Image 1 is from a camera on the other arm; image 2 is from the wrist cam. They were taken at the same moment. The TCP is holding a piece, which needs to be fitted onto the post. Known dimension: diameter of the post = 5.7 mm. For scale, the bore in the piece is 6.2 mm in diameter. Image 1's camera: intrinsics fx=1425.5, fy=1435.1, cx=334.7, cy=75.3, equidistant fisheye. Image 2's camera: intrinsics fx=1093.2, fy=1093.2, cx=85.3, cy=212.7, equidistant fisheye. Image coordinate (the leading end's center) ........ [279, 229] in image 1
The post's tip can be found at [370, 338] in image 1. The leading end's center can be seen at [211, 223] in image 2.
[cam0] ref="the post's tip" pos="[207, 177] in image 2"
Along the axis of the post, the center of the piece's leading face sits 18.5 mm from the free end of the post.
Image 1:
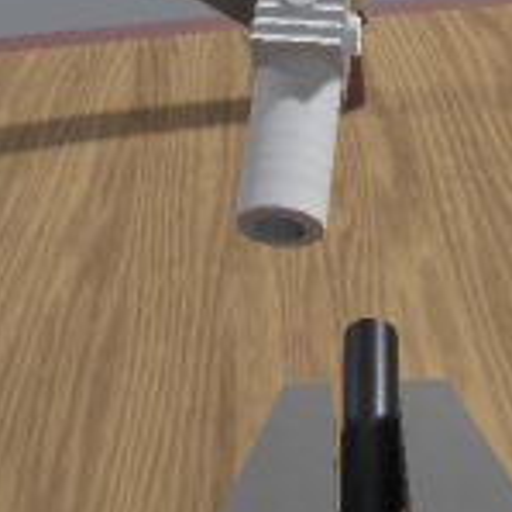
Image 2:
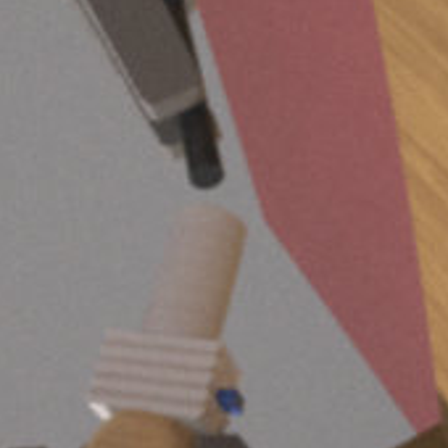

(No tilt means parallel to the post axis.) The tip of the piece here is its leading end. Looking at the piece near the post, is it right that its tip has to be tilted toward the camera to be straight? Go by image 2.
No
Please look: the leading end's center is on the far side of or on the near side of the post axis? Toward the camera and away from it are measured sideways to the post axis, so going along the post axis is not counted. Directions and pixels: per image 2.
Near side
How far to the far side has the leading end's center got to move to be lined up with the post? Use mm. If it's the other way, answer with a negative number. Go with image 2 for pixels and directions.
+10
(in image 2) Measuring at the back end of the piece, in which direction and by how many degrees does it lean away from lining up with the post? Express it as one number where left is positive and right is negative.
+23°
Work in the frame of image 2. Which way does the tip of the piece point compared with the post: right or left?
Right
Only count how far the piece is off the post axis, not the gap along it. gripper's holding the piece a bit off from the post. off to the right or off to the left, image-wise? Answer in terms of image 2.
to the left
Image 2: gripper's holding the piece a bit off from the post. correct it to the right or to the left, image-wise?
to the right
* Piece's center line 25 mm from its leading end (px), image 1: [303, 44]
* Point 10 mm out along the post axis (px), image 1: [370, 273]
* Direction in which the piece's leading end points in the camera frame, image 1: [-0.10, 0.84, -0.53]
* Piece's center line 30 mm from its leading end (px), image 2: [155, 423]
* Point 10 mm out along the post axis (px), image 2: [216, 224]
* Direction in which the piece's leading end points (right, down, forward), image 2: [0.29, -0.84, 0.46]
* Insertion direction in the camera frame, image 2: [-0.07, -0.74, 0.67]
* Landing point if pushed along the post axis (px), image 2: [192, 131]
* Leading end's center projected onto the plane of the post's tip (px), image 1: [270, 343]
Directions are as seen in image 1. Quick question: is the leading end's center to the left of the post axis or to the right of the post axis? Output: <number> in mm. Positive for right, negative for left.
-10
